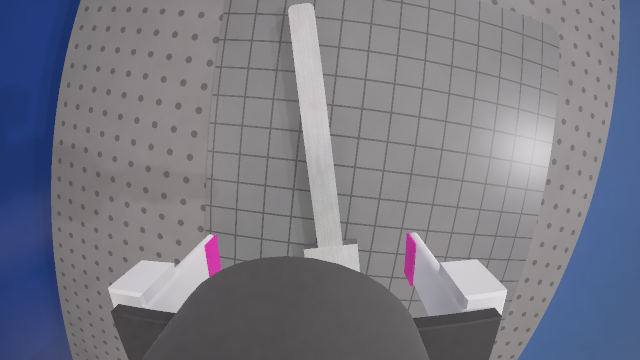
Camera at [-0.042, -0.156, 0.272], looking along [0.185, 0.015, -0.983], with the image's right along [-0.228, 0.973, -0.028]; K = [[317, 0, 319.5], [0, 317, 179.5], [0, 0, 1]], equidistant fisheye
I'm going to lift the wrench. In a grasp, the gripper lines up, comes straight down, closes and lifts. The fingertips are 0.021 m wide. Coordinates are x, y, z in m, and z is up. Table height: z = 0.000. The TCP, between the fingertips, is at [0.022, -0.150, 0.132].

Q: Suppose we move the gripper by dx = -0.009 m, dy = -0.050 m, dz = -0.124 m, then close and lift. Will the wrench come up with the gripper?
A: No

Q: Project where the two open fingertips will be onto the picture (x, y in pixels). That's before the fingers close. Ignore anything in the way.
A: [214, 173] and [317, 171]

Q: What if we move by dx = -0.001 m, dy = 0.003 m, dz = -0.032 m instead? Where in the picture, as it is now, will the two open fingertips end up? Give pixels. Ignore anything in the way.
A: [242, 233] and [398, 231]

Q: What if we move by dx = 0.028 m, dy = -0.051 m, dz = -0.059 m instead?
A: [176, 237] and [300, 239]

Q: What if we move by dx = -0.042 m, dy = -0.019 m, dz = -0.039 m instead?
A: [221, 154] and [378, 150]

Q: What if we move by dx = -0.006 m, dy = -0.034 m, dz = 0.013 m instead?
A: [148, 234] and [340, 238]
